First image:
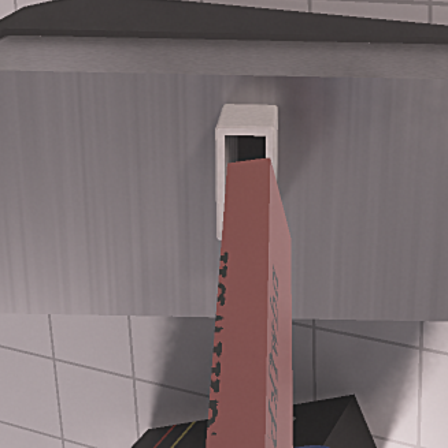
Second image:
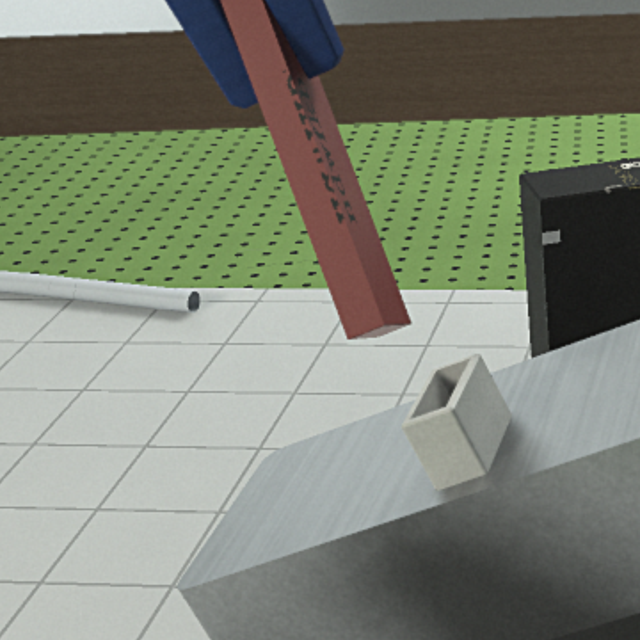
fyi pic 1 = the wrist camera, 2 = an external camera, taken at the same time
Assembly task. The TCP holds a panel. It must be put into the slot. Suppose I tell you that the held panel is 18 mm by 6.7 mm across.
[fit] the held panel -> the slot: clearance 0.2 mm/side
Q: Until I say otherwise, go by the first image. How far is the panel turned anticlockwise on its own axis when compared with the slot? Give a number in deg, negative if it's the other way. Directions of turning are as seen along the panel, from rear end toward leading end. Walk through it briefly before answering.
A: Across its leading end, its midline runs from (239, 203) to (281, 198)
Matched to the slot, that would run from (239, 201) to (281, 201)
So it's rolled about 11° anticlockwise
Final answer: 11

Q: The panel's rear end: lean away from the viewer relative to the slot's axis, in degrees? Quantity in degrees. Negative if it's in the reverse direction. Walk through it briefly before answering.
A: If it were straight, the panel would be seen about 23° from end-on
It's seen about 44° from end-on
Its rear end leans 44 - 23 = 21° away from the viewer, so its leading end points toward the viewer
Final answer: 21

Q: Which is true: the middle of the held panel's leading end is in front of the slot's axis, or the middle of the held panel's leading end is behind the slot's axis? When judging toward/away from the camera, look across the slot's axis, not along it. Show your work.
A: The first image: leading end at (260, 201), slot at (245, 185)
The second image: leading end at (381, 331), slot at (441, 388)
Let g be the gap along the axis, d the offset away from the first image's camera, and s the offset to the right in the first image
s ≈ 2.9 mm
In the first image it looks 2.1 mm out along the axis: 0.37 g + 0.93 d - 0.02 s = 2.1
In the second image it looks 13.3 mm out along the axis: 0.95 g + 0.27 d + 0.18 s = 13.3
Solving: g = 14.4 mm, d = -3.4 mm
Final answer: in front

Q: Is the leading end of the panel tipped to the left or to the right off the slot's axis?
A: left
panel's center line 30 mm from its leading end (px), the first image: (255, 360)
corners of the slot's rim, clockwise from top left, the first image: (224, 134), (265, 135), (264, 233), (225, 232)
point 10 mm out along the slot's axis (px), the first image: (240, 207)
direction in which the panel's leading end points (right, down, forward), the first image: [-0.02, -0.63, 0.78]
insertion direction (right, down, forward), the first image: [0.00, -0.30, 0.96]
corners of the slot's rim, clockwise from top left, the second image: (436, 370), (470, 358), (445, 406), (409, 419)
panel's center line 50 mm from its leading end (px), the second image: (279, 61)
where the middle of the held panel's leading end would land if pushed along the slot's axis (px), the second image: (419, 402)
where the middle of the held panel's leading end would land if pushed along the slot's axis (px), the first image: (264, 169)
